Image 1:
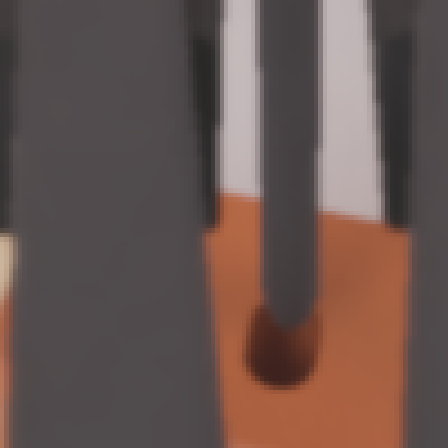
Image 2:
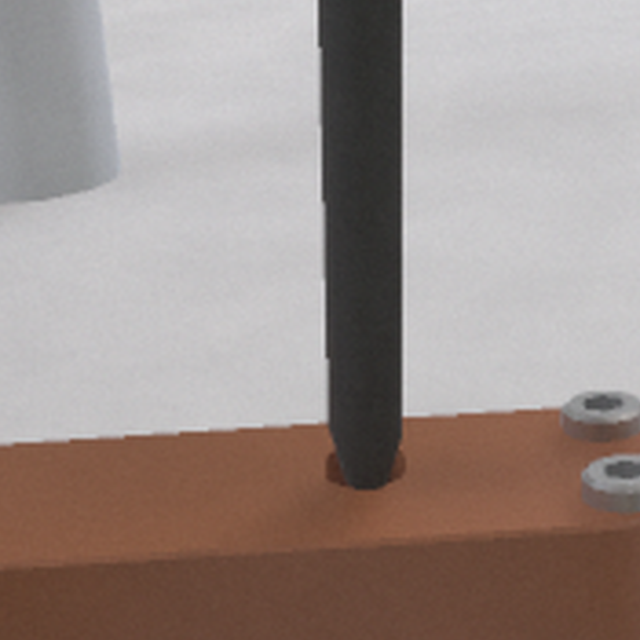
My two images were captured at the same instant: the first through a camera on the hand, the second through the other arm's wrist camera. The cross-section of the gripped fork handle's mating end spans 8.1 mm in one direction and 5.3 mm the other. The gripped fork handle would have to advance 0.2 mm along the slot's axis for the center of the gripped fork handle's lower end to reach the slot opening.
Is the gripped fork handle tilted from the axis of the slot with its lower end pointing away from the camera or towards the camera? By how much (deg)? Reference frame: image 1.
0 degrees

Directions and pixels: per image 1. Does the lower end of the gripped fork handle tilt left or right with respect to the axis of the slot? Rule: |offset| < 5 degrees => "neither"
neither

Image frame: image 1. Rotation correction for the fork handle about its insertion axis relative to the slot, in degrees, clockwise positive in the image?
+11

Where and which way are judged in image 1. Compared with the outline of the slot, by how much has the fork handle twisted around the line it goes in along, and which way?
Anticlockwise, 11°.

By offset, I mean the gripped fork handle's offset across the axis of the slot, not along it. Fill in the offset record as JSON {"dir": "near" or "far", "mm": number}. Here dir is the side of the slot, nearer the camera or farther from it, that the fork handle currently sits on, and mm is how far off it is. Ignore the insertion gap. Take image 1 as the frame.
{"dir": "far", "mm": 3}
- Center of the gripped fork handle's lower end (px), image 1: (290, 305)
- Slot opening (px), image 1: (283, 341)
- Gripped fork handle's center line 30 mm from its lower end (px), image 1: (288, 59)
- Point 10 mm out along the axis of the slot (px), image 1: (288, 264)
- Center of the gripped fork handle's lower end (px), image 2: (365, 478)
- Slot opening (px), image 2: (365, 464)
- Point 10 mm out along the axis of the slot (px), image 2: (357, 346)
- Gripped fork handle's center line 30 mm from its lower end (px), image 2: (360, 87)
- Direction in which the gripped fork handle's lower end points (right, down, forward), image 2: [0.02, 0.86, 0.51]
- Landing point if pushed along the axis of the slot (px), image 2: (365, 481)
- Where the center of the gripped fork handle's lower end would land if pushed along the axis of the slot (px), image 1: (290, 307)
